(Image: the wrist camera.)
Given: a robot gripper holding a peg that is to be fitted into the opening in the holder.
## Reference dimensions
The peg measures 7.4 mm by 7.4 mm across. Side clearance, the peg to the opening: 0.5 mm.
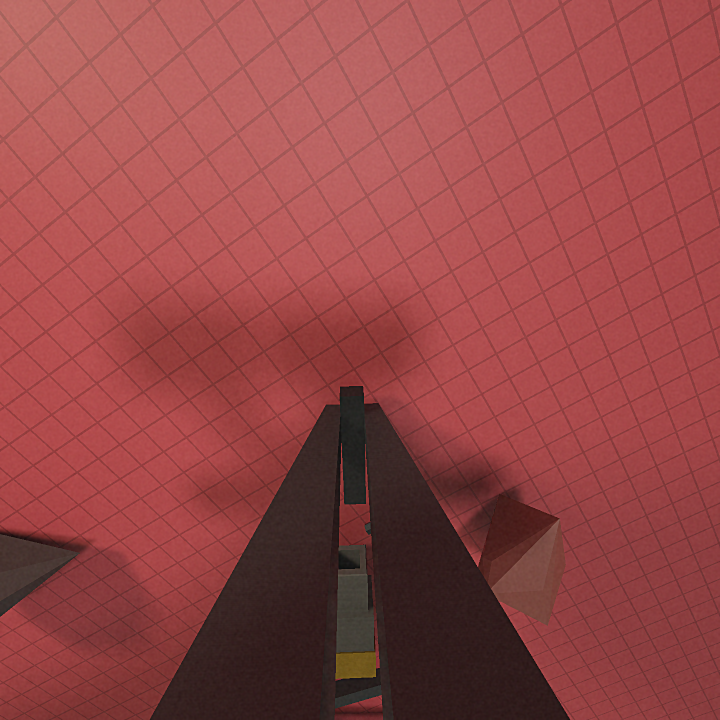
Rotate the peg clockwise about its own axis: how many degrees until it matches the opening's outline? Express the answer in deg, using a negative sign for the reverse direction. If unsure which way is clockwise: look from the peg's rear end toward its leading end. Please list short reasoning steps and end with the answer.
Across its leading end, its midline runs from (344, 497) to (365, 496)
Matched to the opening, that would run from (344, 497) to (365, 496)
So it's rolled about 0°
Final answer: 0
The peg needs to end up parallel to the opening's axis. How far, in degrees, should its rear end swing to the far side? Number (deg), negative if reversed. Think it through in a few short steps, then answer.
If it were straight, the peg would be seen about 50° from end-on
It's seen about 50° from end-on
Its rear end leans 50 - 50 = 0°
Final answer: 0
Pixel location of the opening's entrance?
(348, 559)
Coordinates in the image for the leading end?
(355, 496)
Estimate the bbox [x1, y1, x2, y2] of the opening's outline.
[337, 549, 360, 569]
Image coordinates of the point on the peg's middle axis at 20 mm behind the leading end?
(353, 447)
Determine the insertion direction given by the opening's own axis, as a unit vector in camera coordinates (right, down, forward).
[0.02, 0.94, 0.34]
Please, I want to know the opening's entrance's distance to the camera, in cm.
16.0 cm
